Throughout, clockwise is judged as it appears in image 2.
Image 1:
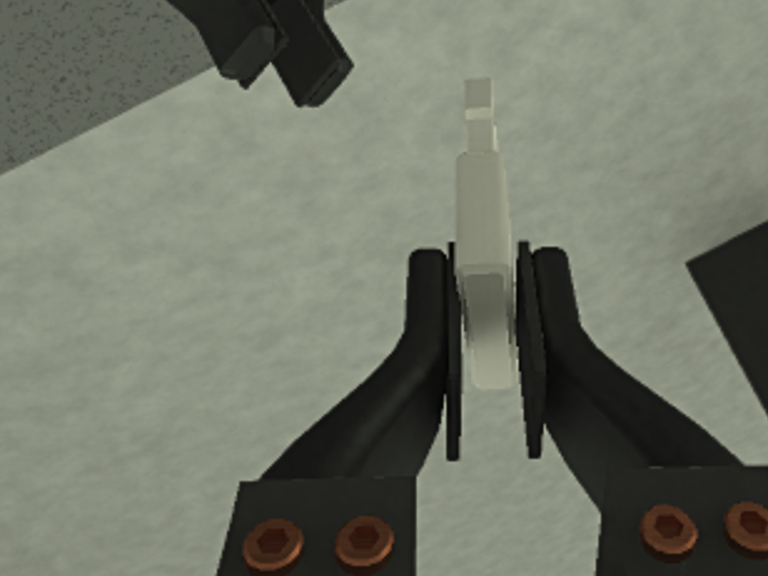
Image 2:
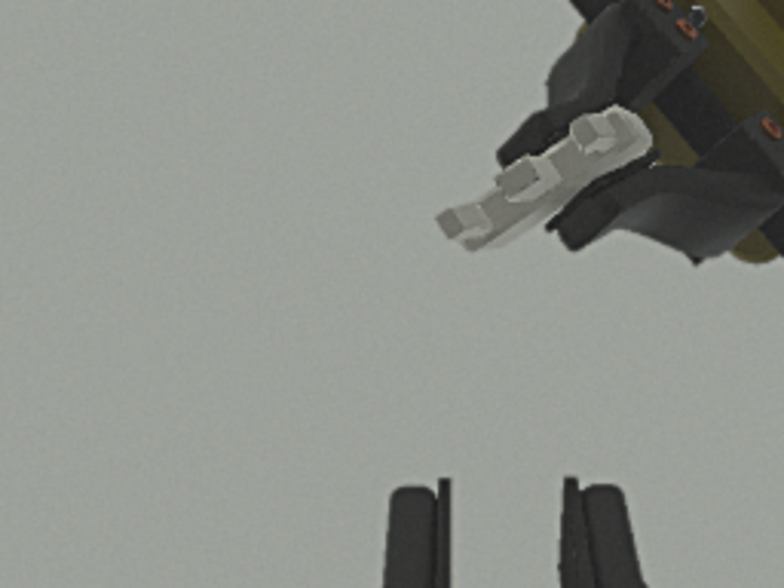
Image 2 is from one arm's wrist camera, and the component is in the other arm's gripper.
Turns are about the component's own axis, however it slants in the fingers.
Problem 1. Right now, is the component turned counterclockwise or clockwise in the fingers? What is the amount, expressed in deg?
6° clockwise
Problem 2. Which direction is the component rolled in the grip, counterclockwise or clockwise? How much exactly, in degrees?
6° clockwise
